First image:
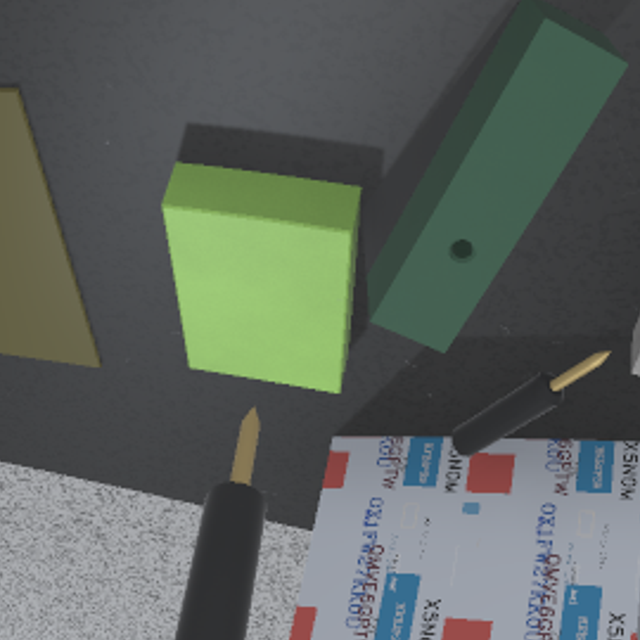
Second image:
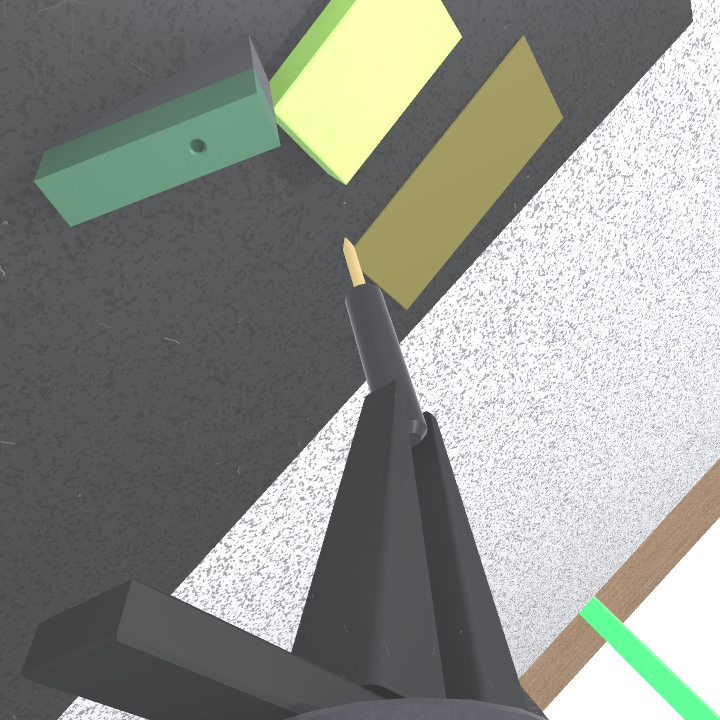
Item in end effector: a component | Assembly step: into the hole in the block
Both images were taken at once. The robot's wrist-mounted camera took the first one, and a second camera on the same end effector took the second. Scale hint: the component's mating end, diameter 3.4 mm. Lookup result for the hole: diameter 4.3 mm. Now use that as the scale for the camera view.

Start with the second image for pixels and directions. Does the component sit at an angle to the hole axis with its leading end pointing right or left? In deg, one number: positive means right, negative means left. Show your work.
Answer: Leading end at [345, 238]
50 mm back along its center line: [382, 359]
If it were straight, that would be at [376, 353]
The difference has a component of 5.6 px right
At about 3.96 px/mm, that's 5.6 / 3.96 = 1.4 mm
Its back end leans asin(1.4 / 50) = 2° that way, so its leading end points left
Answer: -2
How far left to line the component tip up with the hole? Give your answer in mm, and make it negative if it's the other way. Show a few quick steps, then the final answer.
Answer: Leading end at [345, 238], hole at [197, 147]
Gap along the axis ≈ 29.5 mm
Pushed straight in, it lands at [331, 187]
Its miss has a component of 127.0 px right
Scale that way ≈ 3.12 px/mm
Offset = 127.0 / 3.12 = 40.7 mm
Answer: 40.7
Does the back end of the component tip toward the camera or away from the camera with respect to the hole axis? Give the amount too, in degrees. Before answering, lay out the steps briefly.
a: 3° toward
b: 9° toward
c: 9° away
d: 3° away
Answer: If it were straight, the component would be seen about 36° from end-on
It's seen about 39° from end-on
Its back end leans 39 - 36 = 3° away from the camera, so its leading end points toward the camera
Answer: d
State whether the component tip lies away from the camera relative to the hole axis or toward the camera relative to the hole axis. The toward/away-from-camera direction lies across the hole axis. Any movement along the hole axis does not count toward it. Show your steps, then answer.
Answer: The second image: leading end at [345, 238], hole at [197, 147]
The first image: leading end at [253, 408], hole at [462, 250]
Let g be the gap along the axis, d the offset away from the second image's camera, and s the offset to the right in the second image
s ≈ 40.7 mm
In the second image it looks 22.2 mm out along the axis: 0.45 g + 0.87 d - 0.19 s = 22.2
In the first image it looks 20.3 mm out along the axis: 0.49 g - 0.73 d + 0.48 s = 20.3
Solving: g = 29.8 mm, d = 19.0 mm
Answer: away
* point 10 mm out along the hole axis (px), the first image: [468, 275]
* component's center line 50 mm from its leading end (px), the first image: [216, 605]
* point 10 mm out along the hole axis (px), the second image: [197, 163]
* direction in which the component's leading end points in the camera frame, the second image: [-0.21, -0.73, 0.65]
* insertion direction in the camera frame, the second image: [-0.18, -0.70, 0.69]
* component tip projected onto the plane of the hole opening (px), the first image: [261, 322]
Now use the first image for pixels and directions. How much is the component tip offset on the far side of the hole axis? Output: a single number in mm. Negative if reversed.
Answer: 15.5
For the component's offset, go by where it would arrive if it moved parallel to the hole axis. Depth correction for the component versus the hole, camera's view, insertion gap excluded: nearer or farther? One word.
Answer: nearer
